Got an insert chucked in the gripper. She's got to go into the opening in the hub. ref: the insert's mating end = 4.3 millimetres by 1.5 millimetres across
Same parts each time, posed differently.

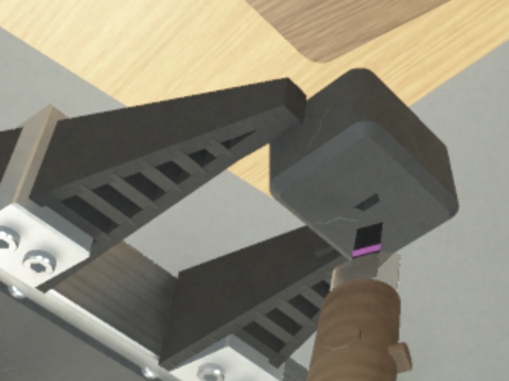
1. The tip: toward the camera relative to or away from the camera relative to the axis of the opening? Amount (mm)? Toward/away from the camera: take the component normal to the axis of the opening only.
0 mm
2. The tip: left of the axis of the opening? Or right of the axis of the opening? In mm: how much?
0 mm
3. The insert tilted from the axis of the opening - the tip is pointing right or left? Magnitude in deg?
6.0° right
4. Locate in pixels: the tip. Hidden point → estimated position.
(371, 229)
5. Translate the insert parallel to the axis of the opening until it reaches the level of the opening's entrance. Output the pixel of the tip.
(368, 204)
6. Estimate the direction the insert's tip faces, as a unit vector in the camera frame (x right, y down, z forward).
[0.08, -0.41, 0.91]
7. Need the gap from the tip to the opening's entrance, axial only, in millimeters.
6

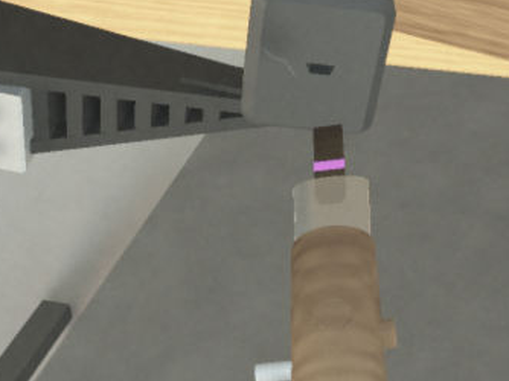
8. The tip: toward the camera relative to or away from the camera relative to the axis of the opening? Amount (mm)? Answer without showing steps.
1 mm away
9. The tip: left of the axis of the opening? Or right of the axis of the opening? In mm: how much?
1 mm right
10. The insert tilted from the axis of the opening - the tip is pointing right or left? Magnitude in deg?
0.1° right
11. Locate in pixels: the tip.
(328, 129)
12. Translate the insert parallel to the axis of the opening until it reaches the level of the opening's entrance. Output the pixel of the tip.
(325, 72)
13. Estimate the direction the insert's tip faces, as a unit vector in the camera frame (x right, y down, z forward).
[-0.04, -0.69, 0.72]
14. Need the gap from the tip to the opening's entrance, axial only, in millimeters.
15

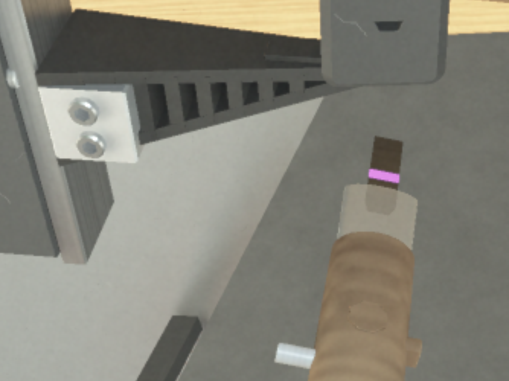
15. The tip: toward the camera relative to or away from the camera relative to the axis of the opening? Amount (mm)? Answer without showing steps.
1 mm away
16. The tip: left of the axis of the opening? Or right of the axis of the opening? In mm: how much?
3 mm left
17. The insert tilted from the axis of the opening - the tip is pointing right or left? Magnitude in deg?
8.7° right
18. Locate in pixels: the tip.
(388, 142)
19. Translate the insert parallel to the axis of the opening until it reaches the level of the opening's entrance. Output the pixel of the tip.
(375, 35)
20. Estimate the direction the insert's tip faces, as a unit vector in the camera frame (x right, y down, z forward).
[0.11, -0.66, 0.75]
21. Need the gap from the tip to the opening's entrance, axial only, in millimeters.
30

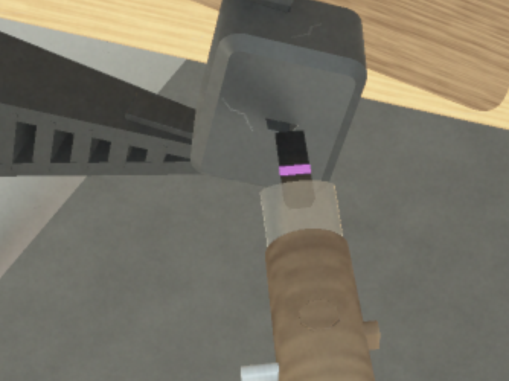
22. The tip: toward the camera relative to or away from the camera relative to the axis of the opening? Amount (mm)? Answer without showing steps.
0 mm
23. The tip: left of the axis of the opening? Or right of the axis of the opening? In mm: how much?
1 mm right
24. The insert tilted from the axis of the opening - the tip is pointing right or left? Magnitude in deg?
5.6° left
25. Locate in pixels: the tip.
(289, 135)
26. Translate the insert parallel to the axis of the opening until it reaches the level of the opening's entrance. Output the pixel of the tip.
(289, 129)
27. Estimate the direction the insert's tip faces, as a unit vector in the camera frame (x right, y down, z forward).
[-0.13, -0.68, 0.72]
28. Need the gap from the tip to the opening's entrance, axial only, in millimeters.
1

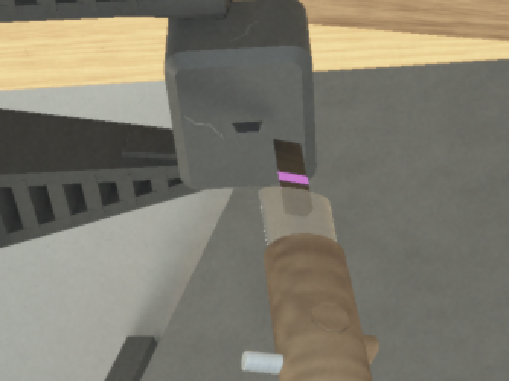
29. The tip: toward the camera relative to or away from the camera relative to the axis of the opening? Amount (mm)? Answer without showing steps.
1 mm toward
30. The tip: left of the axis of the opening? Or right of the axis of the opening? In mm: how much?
6 mm right
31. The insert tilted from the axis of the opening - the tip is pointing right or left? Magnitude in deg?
3.5° left
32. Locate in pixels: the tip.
(285, 144)
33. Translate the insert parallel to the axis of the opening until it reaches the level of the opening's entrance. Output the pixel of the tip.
(283, 120)
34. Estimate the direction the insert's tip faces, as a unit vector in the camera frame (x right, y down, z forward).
[-0.15, -0.65, 0.75]
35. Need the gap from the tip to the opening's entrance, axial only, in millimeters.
6

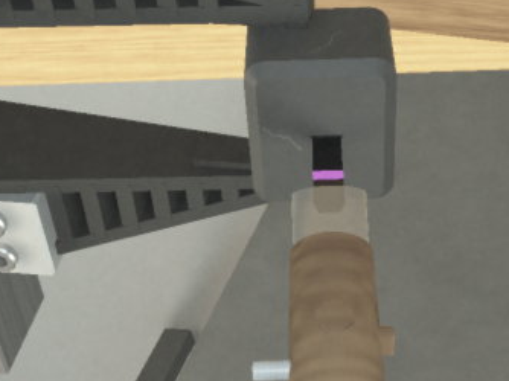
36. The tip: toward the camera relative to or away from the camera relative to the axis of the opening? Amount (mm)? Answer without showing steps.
0 mm
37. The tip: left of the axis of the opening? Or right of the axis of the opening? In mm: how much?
0 mm
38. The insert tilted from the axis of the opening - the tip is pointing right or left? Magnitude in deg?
0.0°
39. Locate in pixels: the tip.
(326, 141)
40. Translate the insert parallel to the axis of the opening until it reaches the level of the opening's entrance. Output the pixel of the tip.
(326, 140)
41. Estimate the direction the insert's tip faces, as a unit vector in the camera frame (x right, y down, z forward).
[-0.04, -0.66, 0.75]
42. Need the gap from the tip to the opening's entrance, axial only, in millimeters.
0

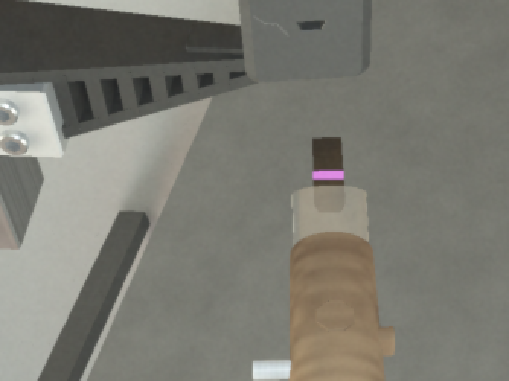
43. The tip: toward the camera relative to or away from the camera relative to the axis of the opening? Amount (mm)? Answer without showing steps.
0 mm
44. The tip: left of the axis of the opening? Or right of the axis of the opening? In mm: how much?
0 mm
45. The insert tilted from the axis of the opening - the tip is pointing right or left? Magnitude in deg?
3.2° right
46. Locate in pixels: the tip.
(326, 141)
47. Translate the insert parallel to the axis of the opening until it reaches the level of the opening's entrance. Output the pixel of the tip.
(311, 26)
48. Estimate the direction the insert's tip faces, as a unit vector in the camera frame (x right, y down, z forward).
[-0.04, -0.66, 0.75]
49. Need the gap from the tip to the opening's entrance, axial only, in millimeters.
27
